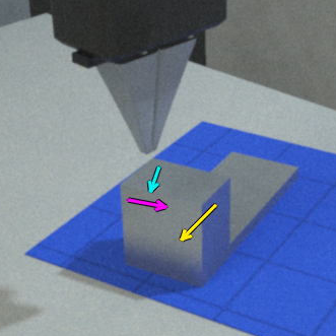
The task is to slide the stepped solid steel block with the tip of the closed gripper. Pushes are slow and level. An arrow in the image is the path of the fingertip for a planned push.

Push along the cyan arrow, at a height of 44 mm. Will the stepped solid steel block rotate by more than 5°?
Yes
